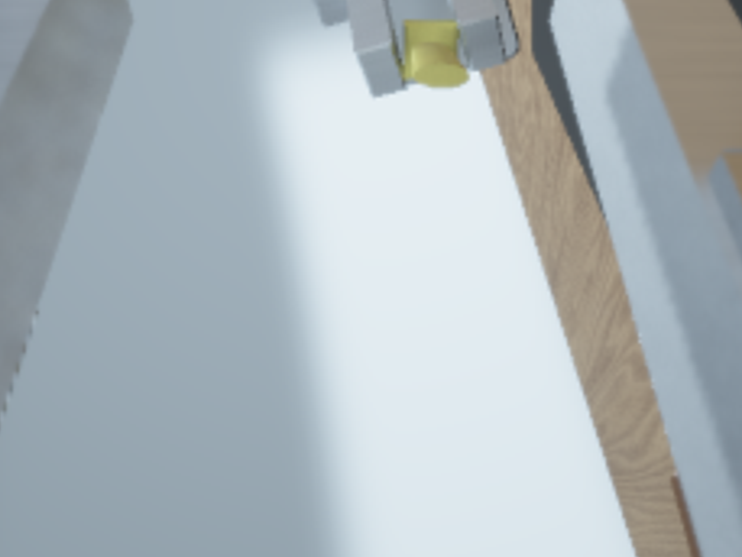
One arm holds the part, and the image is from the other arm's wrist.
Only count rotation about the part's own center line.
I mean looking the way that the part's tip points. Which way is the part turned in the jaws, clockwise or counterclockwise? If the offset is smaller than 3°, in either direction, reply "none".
counterclockwise
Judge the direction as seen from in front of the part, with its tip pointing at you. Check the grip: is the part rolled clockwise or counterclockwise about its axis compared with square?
clockwise
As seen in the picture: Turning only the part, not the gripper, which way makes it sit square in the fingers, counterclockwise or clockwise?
counterclockwise
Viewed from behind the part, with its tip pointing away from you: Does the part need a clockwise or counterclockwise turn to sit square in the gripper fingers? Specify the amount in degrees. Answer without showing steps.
clockwise, 15.7°
